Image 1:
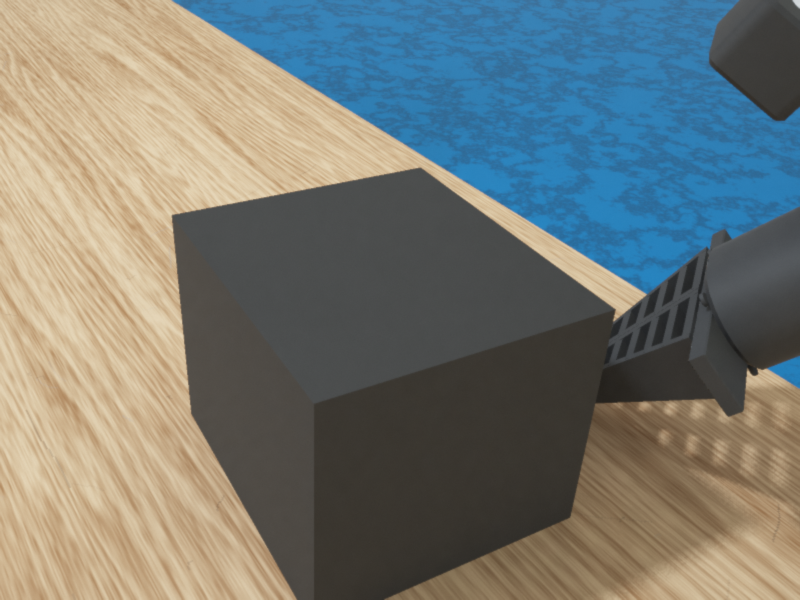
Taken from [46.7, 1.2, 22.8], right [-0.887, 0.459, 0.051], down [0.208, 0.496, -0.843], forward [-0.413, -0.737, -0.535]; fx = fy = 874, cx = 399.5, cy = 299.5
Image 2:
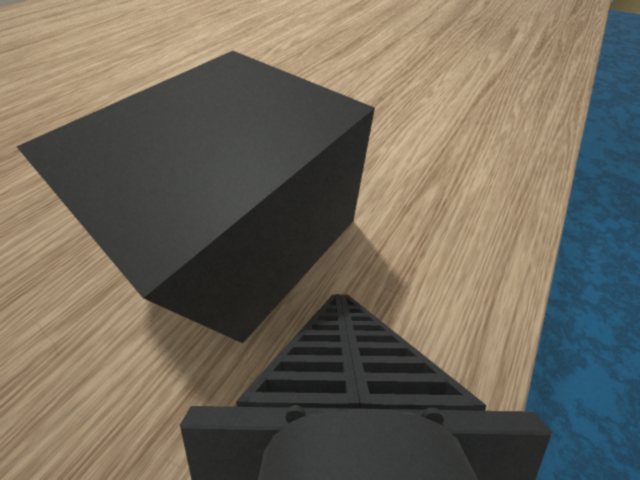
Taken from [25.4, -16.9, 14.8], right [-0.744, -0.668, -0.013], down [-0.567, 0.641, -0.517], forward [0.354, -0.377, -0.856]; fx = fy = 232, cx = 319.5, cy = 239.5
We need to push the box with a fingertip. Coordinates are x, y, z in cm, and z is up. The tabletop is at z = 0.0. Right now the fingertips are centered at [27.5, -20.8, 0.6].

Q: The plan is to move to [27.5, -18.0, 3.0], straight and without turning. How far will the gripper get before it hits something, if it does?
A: All the way

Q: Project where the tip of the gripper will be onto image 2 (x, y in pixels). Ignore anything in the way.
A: [306, 327]
